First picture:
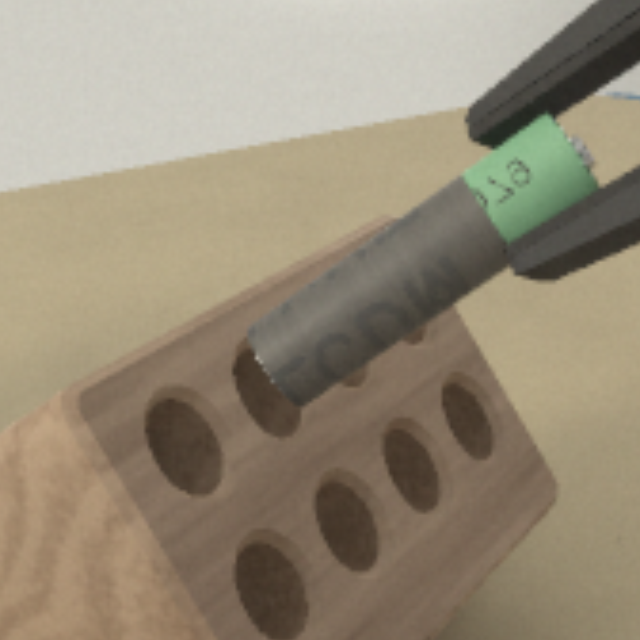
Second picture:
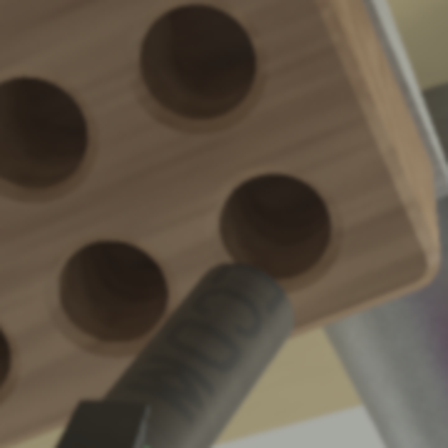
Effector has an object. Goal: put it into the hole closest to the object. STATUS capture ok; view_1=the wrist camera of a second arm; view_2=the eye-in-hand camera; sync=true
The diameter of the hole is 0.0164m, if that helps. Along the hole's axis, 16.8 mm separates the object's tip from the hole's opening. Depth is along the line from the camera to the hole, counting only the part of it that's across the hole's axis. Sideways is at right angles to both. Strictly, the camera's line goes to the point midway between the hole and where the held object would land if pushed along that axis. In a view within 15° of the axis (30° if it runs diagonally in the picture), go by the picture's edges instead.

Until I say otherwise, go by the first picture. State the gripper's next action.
Tilt the object's back end 4 deg toward the bottom of the picture and 23 deg to the near side, pivoting on its tip. Move the object 0.35 cm toward the bottom of the picture and 0.43 cm to the near side. Then guide it straight in.
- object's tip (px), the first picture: [273, 368]
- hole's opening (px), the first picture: [192, 443]
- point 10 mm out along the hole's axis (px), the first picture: [238, 416]
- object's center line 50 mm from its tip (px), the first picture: [578, 155]
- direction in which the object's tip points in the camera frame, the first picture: [-0.77, 0.52, 0.38]
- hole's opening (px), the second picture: [274, 230]
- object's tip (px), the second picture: [246, 305]
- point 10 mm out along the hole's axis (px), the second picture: [269, 255]
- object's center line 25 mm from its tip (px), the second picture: [163, 416]
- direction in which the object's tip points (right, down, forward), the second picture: [0.35, -0.54, 0.76]
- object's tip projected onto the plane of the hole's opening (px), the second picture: [256, 262]
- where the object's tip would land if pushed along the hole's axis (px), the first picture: [196, 414]

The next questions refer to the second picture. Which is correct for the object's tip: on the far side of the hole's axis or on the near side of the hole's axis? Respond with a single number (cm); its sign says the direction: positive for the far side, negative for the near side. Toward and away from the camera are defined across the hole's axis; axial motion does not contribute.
0.53

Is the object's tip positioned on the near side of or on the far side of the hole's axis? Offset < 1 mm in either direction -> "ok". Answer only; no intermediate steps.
far side
